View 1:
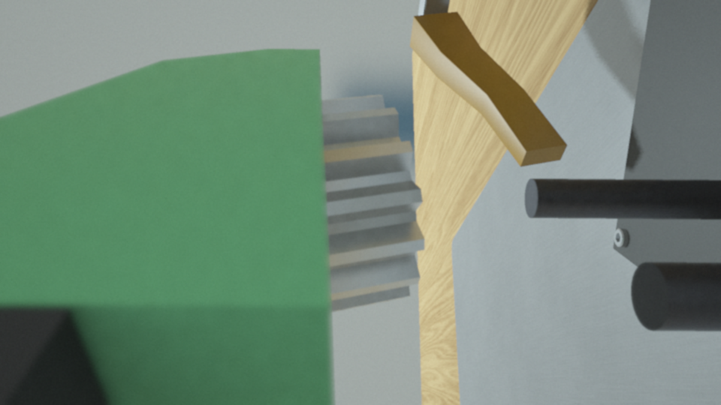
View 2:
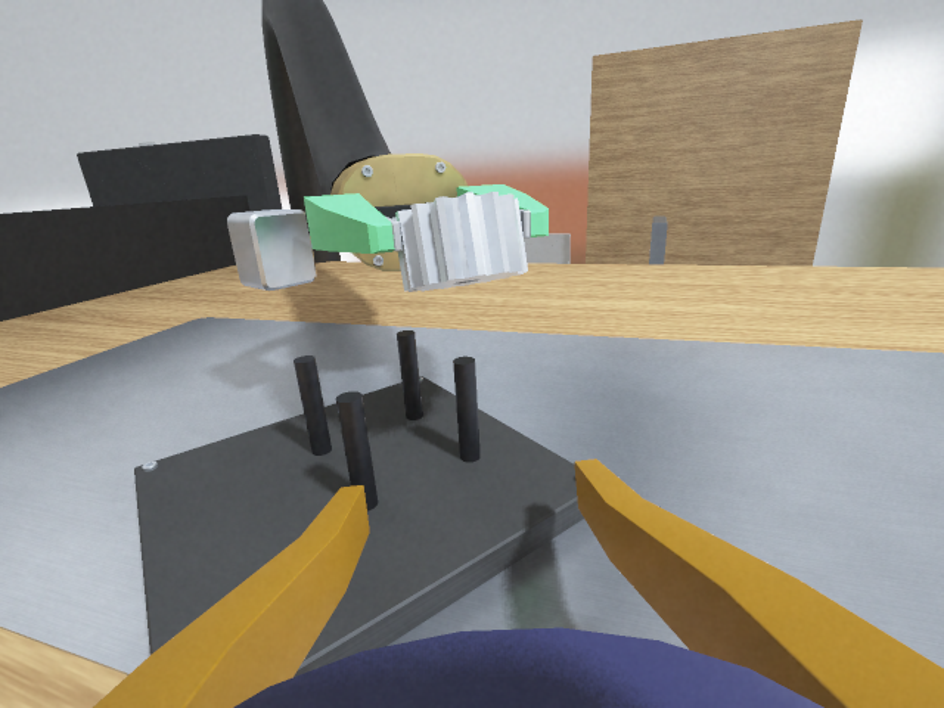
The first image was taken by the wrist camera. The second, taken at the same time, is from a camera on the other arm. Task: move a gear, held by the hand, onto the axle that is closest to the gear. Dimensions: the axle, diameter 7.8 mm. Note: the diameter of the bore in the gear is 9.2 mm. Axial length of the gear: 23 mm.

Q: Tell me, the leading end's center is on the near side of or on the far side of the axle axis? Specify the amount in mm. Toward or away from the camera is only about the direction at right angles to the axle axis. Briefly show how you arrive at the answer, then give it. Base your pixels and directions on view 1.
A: View 1: leading end at [385, 197], axle at [530, 198]
View 2: leading end at [466, 281], axle at [464, 360]
Let g be the gap along the axis, d the offset away from view 1's camera, and s the offset downward in view 1
s ≈ 0.0 mm
In view 1 it looks 28.0 mm out along the axis: 0.95 g + 0.31 d = 28.0
In view 2 it looks 2.3 mm across the axis (right is positive): 0.75 d + 0.66 s = 2.3
Solving: g = 28.5 mm, d = 3.1 mm
Answer: Far side, 3.1 mm

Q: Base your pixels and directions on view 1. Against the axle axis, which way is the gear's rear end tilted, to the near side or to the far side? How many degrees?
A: Near side, 15°

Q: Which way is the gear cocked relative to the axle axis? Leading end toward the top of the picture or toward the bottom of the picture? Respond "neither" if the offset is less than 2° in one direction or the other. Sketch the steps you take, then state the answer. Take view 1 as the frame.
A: Leading end at [385, 197]
10 mm back along its center line: [337, 204]
If it were straight, that would be at [335, 196]
The difference has a component of 7.3 px toward the bottom of the picture
At about 4.99 px/mm, that's 7.3 / 4.99 = 1.5 mm
Its rear end leans asin(1.5 / 10) = 9° that way, so its leading end points toward the top of the picture
Answer: Up

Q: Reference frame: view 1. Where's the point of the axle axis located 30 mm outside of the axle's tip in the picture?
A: [378, 197]

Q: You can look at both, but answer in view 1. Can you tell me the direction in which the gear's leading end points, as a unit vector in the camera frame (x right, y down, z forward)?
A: [0.96, -0.14, 0.25]

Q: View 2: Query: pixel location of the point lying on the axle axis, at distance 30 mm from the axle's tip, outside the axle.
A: [458, 276]

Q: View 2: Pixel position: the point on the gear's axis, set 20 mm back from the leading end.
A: [456, 220]

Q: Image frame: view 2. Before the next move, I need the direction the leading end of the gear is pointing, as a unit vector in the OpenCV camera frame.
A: [0.15, 0.98, 0.09]

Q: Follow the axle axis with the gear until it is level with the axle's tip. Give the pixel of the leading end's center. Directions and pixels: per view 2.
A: [470, 362]

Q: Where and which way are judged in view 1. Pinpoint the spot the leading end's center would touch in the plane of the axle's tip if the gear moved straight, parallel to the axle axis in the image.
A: [525, 198]

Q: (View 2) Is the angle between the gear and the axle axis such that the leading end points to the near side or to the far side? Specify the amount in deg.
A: Near side, 16°
